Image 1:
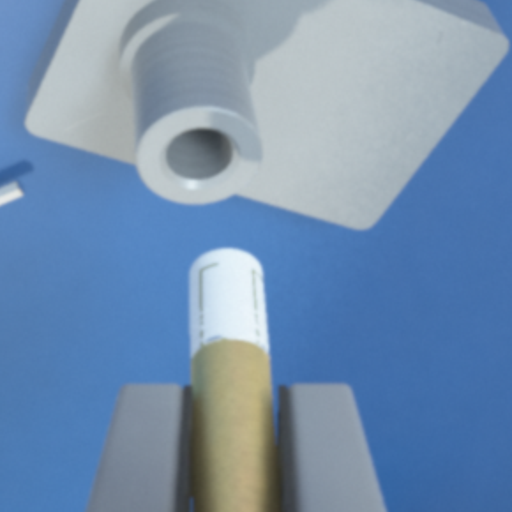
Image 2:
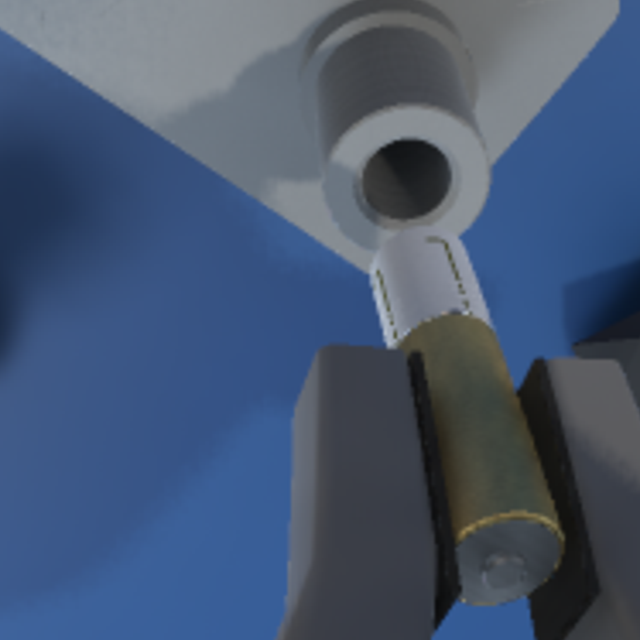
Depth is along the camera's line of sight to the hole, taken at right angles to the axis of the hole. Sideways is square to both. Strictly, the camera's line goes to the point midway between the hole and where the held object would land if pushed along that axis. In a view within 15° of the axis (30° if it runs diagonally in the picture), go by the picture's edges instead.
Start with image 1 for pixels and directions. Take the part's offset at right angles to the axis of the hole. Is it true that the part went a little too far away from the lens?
Yes
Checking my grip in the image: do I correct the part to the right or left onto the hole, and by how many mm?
Left, 1 mm
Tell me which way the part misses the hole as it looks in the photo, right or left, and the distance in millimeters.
Right, 1 millimeter
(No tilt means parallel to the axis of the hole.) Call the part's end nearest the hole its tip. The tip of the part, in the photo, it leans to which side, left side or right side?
right
